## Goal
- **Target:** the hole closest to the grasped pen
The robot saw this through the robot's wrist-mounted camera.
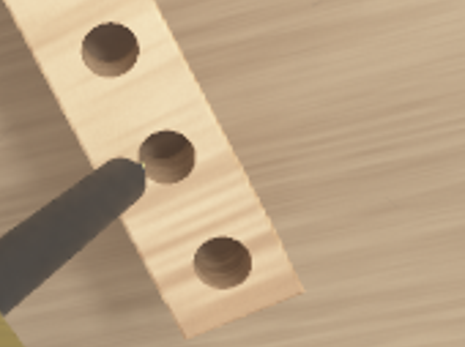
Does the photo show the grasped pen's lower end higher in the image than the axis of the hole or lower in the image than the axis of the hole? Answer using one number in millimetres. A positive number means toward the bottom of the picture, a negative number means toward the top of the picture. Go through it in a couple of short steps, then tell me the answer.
Leading end at (142, 165), hole at (166, 157)
Gap along the axis ≈ 0.3 mm
Pushed straight in, it lands at (142, 164)
Its miss has a component of 8.8 px toward the bottom of the picture
Scale that way ≈ 4.73 px/mm
Offset = 8.8 / 4.73 = 1.9 mm
Answer: +1.9
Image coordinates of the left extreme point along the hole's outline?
(137, 155)
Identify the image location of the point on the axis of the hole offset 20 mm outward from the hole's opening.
(172, 181)
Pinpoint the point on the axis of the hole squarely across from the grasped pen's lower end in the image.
(166, 157)
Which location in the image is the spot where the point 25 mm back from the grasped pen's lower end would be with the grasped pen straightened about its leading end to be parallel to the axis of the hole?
(146, 196)
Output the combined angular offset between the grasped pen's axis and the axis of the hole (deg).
17
